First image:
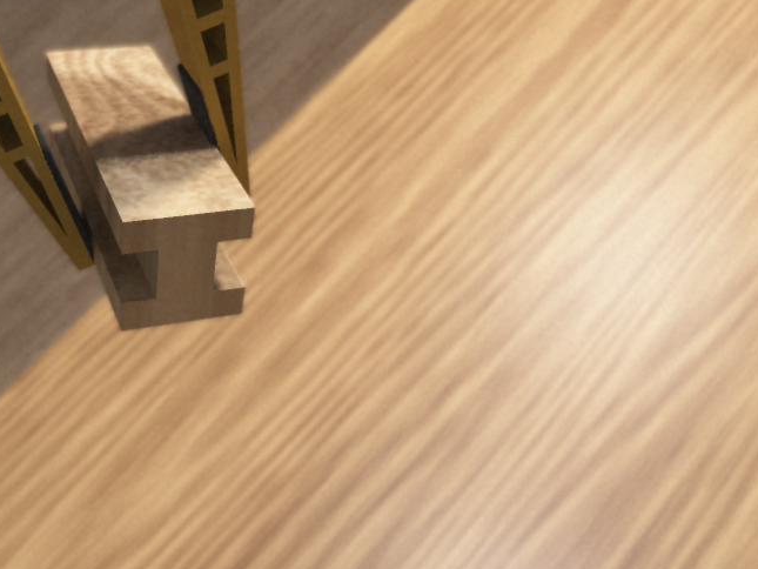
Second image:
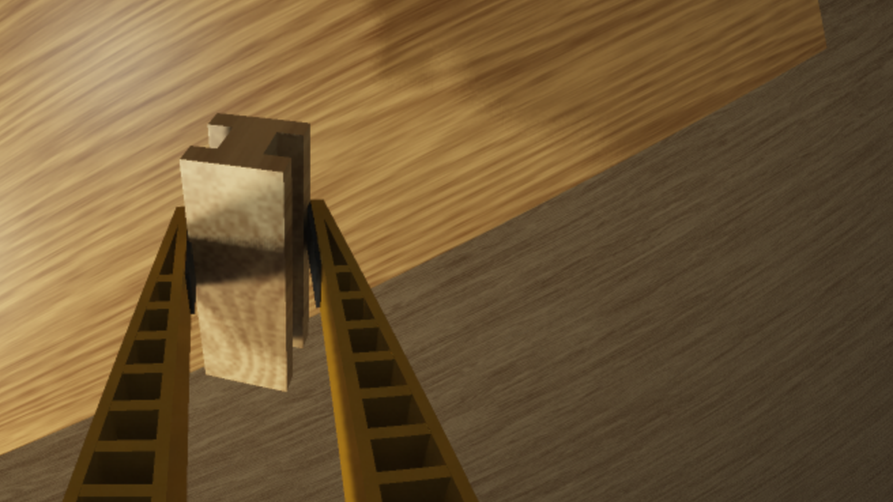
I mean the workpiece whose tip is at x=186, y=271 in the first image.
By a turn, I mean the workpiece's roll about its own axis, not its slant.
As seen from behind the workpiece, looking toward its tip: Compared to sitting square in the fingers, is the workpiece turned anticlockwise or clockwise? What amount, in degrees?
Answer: 19.8° anticlockwise
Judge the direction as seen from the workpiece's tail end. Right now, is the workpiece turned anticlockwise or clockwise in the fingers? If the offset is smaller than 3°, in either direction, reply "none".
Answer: Anticlockwise
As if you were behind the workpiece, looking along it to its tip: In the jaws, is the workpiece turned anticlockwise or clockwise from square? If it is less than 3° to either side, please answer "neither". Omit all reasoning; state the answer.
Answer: Anticlockwise
